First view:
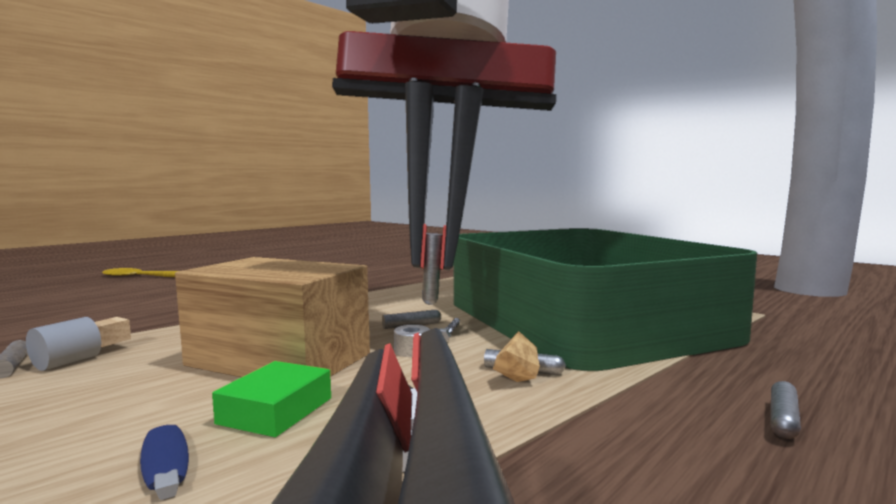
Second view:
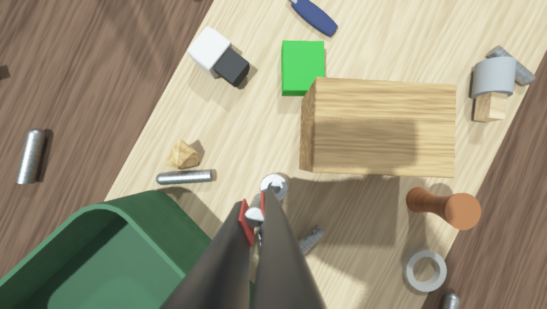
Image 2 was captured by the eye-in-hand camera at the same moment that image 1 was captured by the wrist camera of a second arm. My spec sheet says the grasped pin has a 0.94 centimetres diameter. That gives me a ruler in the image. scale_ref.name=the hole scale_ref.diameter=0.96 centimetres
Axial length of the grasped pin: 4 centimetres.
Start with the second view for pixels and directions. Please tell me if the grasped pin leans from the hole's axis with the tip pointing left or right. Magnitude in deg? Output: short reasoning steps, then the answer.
Tip at x=261, y=198
30 mm back along its center line: x=256, y=211
If it were straight, that would be at x=260, y=208
The difference has a component of 3.7 px left
At about 1.96 px/mm, that's 3.7 / 1.96 = 1.9 mm
Its back end leans asin(1.9 / 30) = 4° that way, so its tip points right
=> right, 4°
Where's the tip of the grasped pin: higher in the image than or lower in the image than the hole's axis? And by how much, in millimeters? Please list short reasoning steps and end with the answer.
Tip at x=261, y=198, hole at x=274, y=188
Gap along the axis ≈ 13.9 mm
Pushed straight in, it lands at x=261, y=195
Its miss has a component of 7.3 px down in the image
Scale that way ≈ 1.41 px/mm
Offset = 7.3 / 1.41 = 5.2 mm
=> lower, 5.2 mm
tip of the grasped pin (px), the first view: x=429, y=304
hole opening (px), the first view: x=411, y=329
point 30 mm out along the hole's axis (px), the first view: x=410, y=277
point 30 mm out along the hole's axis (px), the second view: x=276, y=194
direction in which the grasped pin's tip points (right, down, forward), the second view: [0.02, -0.03, 1.00]
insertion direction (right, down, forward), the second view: [-0.04, 0.02, 1.00]
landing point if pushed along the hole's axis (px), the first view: x=429, y=328
